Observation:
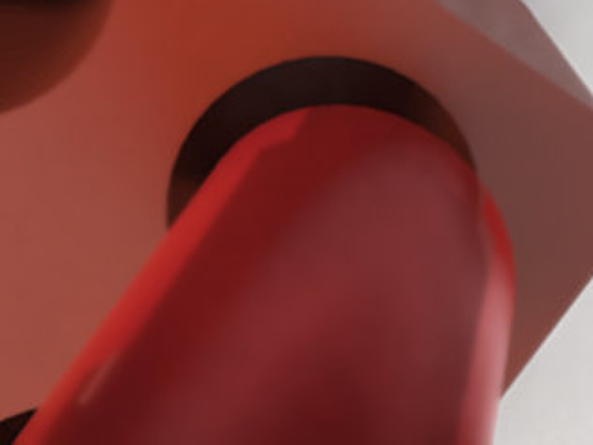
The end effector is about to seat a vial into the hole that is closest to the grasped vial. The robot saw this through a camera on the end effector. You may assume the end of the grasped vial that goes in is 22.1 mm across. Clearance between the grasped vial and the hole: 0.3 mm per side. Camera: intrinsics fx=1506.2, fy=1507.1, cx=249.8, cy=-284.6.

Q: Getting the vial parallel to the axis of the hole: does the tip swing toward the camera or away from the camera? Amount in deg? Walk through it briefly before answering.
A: Tip at [352, 260]
20 mm back along its center line: [289, 410]
If it were straight, that would be at [396, 436]
The difference has a component of 41.3 px toward the camera
At about 16.82 px/mm, that's 41.3 / 16.82 = 2.5 mm
Its rear end leans asin(2.5 / 20) = 7° that way, so its tip points away from the camera
=> toward, 7°
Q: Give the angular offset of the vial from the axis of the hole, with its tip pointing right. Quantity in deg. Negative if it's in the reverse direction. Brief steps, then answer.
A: Tip at [352, 260]
20 mm back along its center line: [289, 410]
If it were straight, that would be at [396, 436]
The difference has a component of 98.0 px left
At about 18.16 px/mm, that's 98.0 / 18.16 = 5.4 mm
Its rear end leans asin(5.4 / 20) = 16° that way, so its tip points right
=> 16
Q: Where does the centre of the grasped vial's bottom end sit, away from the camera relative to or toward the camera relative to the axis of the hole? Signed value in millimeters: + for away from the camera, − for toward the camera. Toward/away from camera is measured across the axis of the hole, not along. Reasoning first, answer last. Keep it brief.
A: Tip at [352, 260], hole at [323, 207]
Gap along the axis ≈ 5.8 mm
Pushed straight in, it lands at [342, 220]
Its miss has a component of 17.9 px away from the camera
Scale that way ≈ 13.15 px/mm
Offset = 17.9 / 13.15 = 1.4 mm
=> 1.4
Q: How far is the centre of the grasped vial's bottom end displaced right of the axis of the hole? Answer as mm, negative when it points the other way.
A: 1.1
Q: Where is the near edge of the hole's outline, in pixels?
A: [288, 59]
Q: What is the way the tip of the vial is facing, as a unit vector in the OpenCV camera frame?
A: [0.24, -0.07, 0.97]
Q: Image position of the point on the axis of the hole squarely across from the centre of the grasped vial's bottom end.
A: [332, 245]
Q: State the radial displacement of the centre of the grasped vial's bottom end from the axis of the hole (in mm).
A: 1.7 mm
